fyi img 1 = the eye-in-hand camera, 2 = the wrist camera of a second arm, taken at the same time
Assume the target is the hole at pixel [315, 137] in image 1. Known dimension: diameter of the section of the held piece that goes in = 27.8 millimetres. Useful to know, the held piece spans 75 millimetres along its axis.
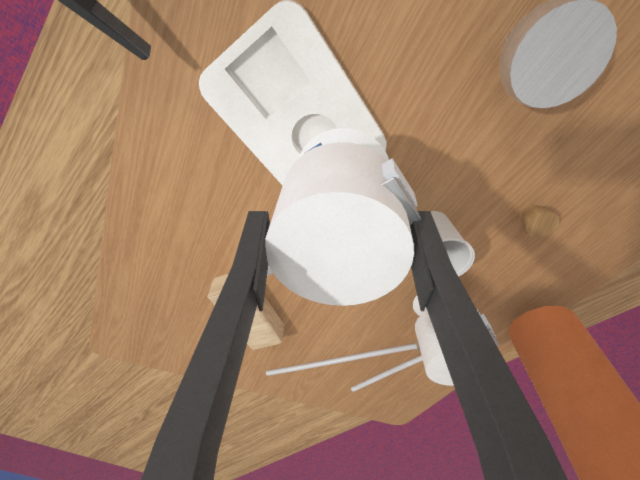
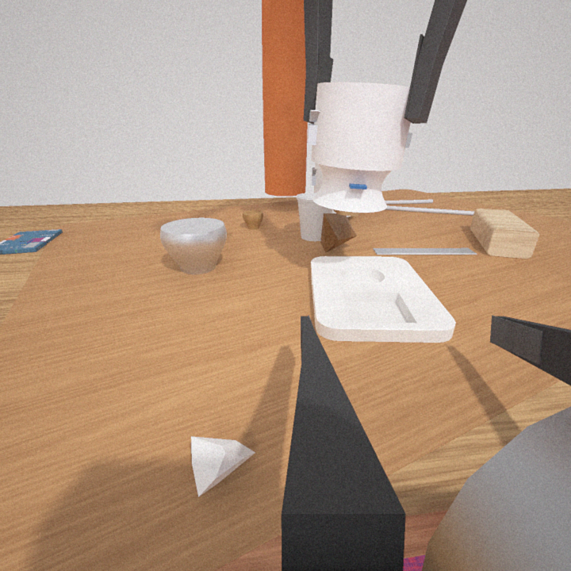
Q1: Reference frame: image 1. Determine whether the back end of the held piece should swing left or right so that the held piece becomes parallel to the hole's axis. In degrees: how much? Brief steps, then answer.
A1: Leading end at x=343, y=168
50 mm back along its center line: x=340, y=219
If it were straight, that would be at x=349, y=219
The difference has a component of 8.9 px left
At about 2.23 px/mm, that's 8.9 / 2.23 = 4.0 mm
Its back end leans asin(4.0 / 50) = 5° that way, so its leading end points right
Answer: Right, 5 deg
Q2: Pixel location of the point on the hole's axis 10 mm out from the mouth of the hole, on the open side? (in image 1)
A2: x=315, y=143
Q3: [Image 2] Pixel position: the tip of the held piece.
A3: x=347, y=212
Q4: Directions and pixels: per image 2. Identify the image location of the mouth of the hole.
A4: x=362, y=274
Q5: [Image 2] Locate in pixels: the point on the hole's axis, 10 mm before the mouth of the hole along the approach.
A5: x=364, y=262
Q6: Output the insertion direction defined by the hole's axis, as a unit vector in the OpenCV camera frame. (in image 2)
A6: [0.01, 0.90, 0.44]
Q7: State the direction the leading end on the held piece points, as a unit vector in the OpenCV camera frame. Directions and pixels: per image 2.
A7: [-0.06, 0.88, 0.48]
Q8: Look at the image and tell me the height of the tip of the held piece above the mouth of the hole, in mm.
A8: 44.1 mm
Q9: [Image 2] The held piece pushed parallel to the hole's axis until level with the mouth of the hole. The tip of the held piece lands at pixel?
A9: x=343, y=269
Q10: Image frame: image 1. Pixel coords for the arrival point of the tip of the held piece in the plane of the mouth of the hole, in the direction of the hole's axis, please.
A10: x=339, y=137
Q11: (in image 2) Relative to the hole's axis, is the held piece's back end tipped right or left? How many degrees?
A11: Right, 4 deg
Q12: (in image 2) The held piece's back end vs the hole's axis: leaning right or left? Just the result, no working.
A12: Right
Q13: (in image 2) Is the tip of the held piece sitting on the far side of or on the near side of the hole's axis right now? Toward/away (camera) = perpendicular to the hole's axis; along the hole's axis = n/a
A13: Far side
